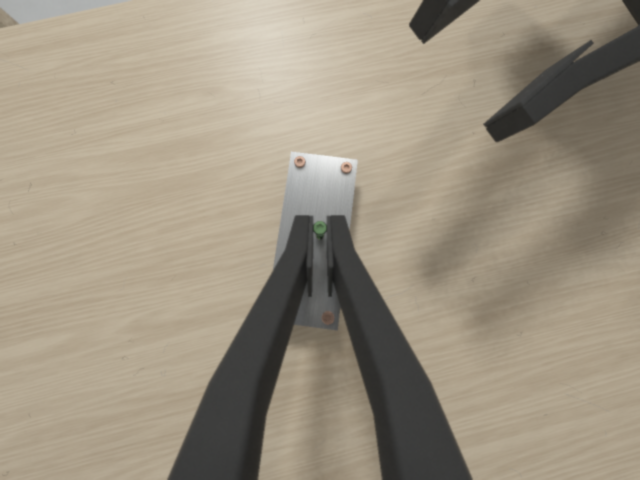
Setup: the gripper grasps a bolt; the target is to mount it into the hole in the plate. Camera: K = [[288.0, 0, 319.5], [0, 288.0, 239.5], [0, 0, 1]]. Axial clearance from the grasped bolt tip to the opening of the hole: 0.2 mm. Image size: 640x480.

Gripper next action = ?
It's lined up and straight, so guide it straight in.

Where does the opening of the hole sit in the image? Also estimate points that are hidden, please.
[319, 235]

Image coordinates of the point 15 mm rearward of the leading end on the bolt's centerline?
[320, 230]

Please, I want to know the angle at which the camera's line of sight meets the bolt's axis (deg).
10

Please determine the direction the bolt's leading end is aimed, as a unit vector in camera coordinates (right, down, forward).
[0.00, 0.16, 0.99]

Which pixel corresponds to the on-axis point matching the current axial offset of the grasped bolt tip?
[319, 235]

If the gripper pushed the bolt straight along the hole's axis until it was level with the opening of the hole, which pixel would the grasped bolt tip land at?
[320, 235]

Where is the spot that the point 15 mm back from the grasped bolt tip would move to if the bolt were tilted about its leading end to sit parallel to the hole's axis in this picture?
[320, 230]
